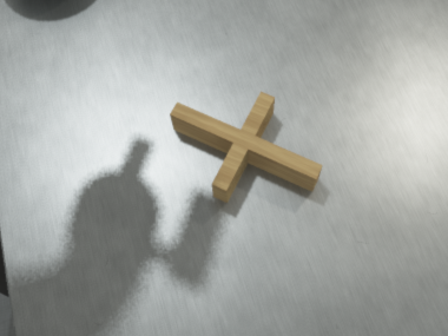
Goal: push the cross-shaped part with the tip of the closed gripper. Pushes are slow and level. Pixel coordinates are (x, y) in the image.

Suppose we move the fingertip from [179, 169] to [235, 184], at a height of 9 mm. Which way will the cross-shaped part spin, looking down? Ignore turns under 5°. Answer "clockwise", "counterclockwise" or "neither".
counterclockwise
